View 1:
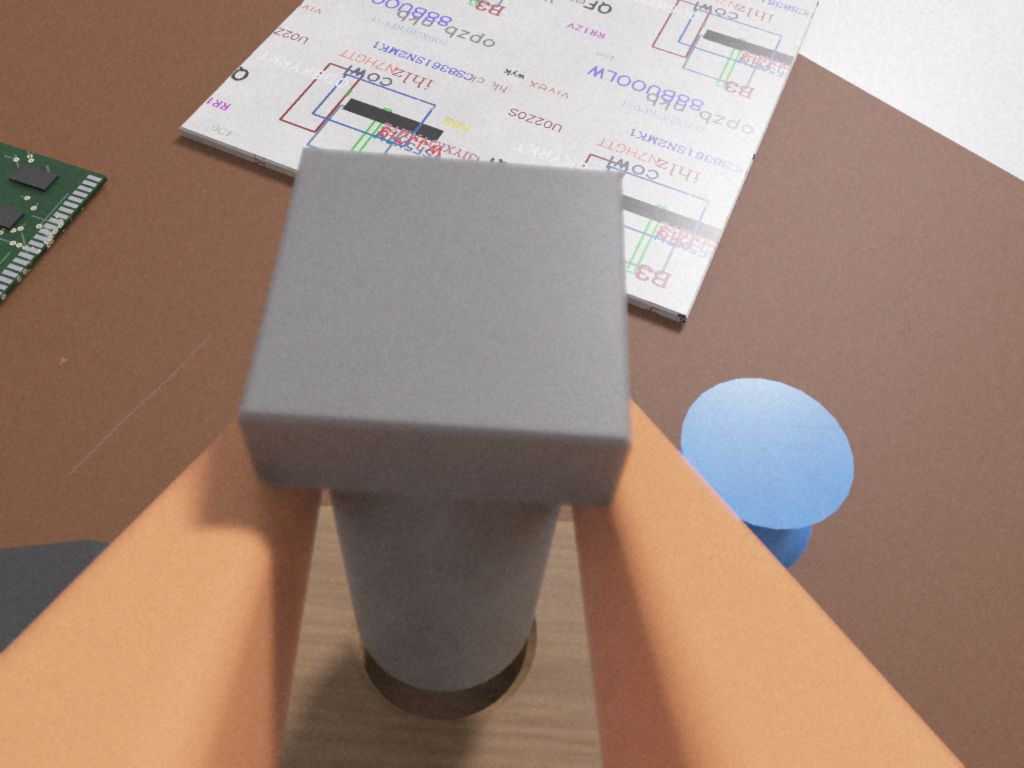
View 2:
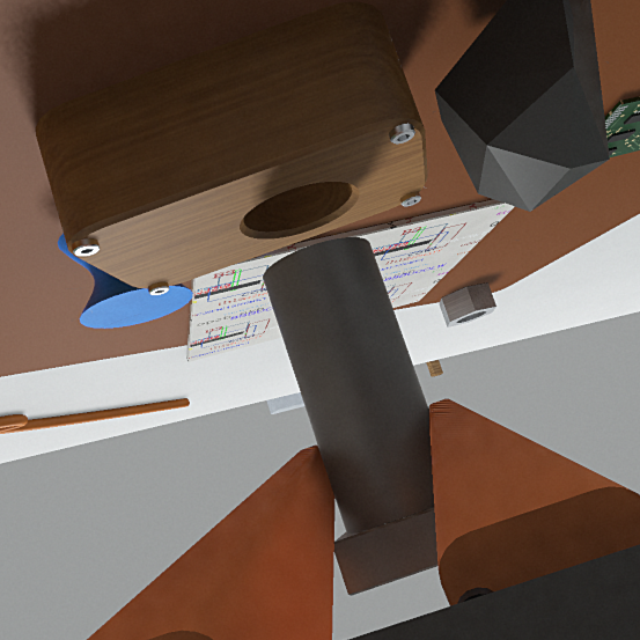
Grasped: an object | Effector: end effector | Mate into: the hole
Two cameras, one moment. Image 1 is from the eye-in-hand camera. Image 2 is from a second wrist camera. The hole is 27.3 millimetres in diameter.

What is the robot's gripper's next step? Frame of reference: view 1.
It's lined up and straight, so guide it straight in.
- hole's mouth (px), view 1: (444, 630)
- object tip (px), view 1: (445, 600)
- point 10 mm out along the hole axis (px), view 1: (445, 608)
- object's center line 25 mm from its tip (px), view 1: (446, 528)
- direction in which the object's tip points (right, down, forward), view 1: [-0.06, 0.56, 0.83]
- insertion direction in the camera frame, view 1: [-0.07, 0.56, 0.83]
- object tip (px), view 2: (317, 261)
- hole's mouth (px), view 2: (300, 212)
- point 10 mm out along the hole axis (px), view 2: (313, 250)
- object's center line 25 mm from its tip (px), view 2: (350, 360)
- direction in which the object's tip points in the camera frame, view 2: [-0.33, -0.93, 0.14]
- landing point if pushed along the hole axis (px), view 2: (300, 212)
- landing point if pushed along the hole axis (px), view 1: (444, 630)
